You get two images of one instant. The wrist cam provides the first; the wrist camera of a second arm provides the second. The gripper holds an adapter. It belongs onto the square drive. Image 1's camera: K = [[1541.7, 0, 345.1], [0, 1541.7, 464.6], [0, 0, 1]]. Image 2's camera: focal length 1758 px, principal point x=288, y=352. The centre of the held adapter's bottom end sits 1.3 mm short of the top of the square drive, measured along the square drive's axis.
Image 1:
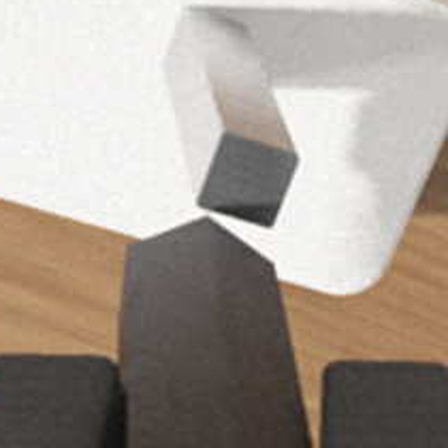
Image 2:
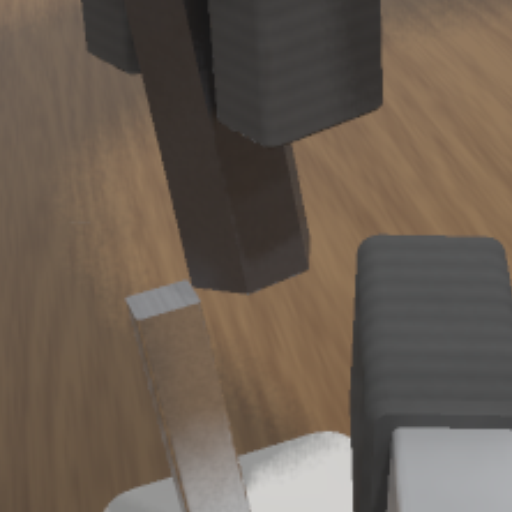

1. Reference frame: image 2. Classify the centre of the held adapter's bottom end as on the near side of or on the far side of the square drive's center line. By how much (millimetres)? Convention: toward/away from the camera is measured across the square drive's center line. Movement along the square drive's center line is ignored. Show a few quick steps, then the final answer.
Image 2: leading end at x=252, y=265, square drive at x=162, y=299
Image 1: leading end at x=195, y=291, square drive at x=248, y=181
Let g be the gap along the axis, d the offset away from image 2's camera, and s the offset to the right in image 2
s ≈ 9.2 mm
In image 2 it looks 1.1 mm out along the axis: 0.92 g + 0.38 d - 0.01 s = 1.1
In image 1 it looks -6.3 mm across the axis (right is positive): 0.71 d - 0.7 s = -6.3
Solving: g = 1.2 mm, d = 0.2 mm
Answer: far side, 0.2 mm

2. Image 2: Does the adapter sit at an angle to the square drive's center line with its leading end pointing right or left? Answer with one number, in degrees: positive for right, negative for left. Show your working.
Leading end at x=252, y=265
20 mm back along its center line: x=210, y=69
If it were straight, that would be at x=207, y=66
The difference has a component of 1.2 px right
At about 11.03 px/mm, that's 1.2 / 11.03 = 0.1 mm
Its rear end leans asin(0.1 / 20) = 0° that way
Answer: 0
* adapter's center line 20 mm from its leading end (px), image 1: x=208, y=422
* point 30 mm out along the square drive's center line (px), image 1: x=312, y=381
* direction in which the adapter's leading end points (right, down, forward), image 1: [-0.12, -0.52, 0.84]
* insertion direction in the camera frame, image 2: [0.20, 0.88, 0.43]
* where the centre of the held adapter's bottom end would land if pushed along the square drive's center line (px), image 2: x=255, y=277
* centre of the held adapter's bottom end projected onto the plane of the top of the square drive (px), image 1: x=194, y=283

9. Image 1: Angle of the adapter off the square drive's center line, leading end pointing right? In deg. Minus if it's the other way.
3

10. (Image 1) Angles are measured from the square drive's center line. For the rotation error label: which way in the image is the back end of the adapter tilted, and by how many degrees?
Left, 3°
